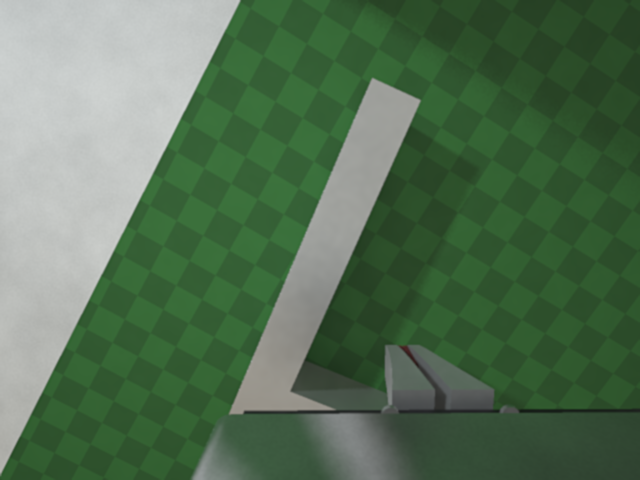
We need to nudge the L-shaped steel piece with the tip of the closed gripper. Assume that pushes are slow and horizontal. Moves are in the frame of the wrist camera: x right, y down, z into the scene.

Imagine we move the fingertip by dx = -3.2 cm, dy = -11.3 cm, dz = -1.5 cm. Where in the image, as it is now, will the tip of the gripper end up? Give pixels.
[333, 95]

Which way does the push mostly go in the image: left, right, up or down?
up

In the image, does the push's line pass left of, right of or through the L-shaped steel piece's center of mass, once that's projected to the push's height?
Right of it

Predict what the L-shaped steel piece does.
It slides, and turns counterclockwise by about 20° (seen from above).

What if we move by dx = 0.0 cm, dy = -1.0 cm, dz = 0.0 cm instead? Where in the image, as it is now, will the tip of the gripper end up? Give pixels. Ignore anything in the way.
[400, 338]

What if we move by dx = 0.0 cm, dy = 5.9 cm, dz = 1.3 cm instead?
[394, 468]

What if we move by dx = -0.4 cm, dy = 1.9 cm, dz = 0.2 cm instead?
[392, 399]
